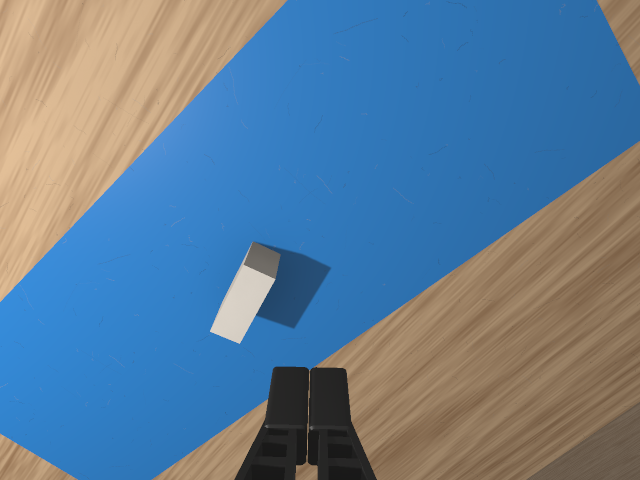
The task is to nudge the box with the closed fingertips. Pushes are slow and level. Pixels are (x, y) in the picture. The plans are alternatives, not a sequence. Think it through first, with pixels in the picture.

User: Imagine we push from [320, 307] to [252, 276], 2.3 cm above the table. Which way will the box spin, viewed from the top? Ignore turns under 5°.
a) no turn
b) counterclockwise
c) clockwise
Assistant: Center of mass: [246, 291]
Looking along the push, its line passes 1.5 cm right of the center of mass.
Pushing on the right turns it counterclockwise.
Answer: b

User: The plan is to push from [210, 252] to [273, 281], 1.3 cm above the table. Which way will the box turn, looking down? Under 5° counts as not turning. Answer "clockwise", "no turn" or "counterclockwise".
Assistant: Center of mass: [246, 291]
Looking along the push, its line passes 1.4 cm left of the center of mass.
Pushing on the left turns it clockwise.
Answer: clockwise

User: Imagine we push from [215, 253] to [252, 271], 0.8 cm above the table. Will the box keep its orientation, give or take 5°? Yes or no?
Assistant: Center of mass: [246, 291]
Looking along the push, its line passes 1.2 cm left of the center of mass.
Pushing on the left turns it clockwise.
Answer: No
